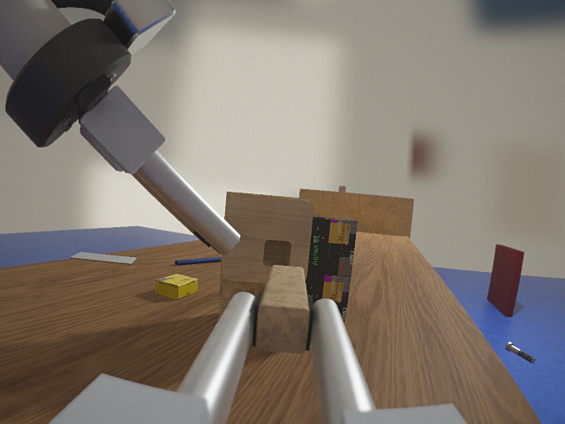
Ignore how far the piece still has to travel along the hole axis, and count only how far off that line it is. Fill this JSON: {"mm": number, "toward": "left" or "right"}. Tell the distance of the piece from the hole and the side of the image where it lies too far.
{"mm": 2.5, "toward": "left"}

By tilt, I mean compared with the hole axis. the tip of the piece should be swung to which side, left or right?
left

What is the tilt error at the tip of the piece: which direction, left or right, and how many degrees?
Right, 9°

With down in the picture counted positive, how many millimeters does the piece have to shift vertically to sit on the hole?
-3.1 mm

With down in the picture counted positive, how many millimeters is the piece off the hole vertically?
3.1 mm
